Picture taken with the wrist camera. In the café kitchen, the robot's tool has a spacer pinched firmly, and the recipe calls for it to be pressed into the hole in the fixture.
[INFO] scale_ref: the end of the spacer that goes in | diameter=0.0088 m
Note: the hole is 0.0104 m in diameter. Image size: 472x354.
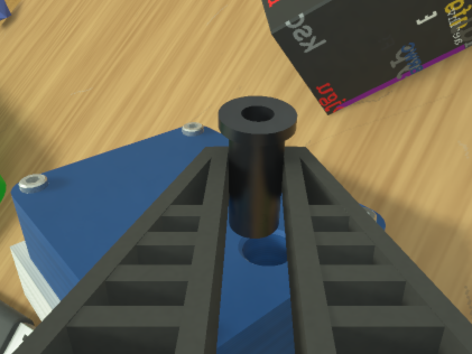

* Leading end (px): (253, 221)
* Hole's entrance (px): (268, 246)
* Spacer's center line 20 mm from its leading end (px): (257, 121)
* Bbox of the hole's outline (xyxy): [242, 230, 293, 263]
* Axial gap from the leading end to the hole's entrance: 1.15 cm
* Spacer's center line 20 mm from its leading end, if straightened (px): (252, 115)
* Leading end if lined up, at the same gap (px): (268, 197)
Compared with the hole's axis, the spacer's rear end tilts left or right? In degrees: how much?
Right, 2°
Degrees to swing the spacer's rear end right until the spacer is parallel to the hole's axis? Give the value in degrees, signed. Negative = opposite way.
-2
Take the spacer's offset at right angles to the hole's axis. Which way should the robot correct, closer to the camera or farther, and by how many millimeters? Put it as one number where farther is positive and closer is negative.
+7.5 mm
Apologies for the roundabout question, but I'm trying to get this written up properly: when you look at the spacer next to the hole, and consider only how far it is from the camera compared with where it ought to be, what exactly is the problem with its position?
It's too close to the camera
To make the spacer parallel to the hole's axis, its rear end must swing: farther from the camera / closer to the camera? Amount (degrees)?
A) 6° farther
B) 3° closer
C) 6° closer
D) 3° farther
A
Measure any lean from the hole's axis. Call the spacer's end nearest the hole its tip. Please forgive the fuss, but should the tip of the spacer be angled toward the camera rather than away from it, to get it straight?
Yes
